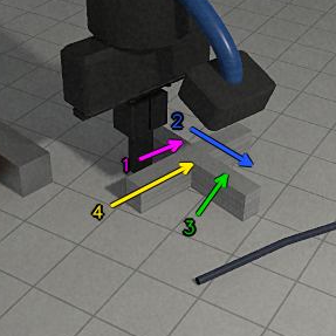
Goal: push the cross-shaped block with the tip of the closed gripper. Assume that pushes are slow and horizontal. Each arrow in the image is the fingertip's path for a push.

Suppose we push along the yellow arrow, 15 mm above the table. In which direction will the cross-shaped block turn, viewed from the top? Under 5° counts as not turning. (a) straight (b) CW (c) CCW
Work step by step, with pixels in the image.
The push goes from (112, 205) to (191, 164).
In the image, it goes mostly right.
The center of mass is at (191, 165).
The push's line passes through the center of mass.
Pushing right, through the center of mass, slides it with almost no turn.
Answer: a
